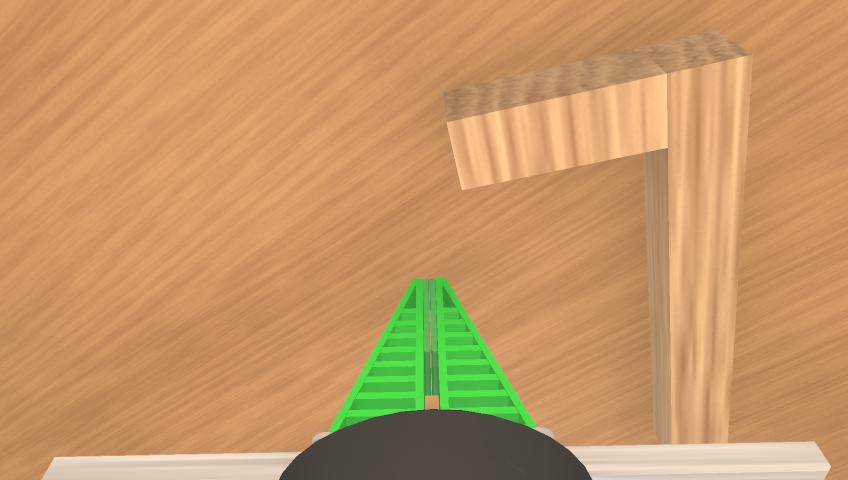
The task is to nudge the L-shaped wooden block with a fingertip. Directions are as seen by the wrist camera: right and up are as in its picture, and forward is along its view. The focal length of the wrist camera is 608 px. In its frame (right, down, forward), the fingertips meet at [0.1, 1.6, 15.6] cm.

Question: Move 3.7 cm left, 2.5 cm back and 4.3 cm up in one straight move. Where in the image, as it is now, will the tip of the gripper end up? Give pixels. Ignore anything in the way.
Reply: [258, 109]

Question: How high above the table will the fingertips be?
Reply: 0.7 cm

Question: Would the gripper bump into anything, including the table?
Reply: No

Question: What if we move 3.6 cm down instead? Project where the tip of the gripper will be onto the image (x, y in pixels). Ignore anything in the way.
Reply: [429, 441]

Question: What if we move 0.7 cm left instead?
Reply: [400, 300]
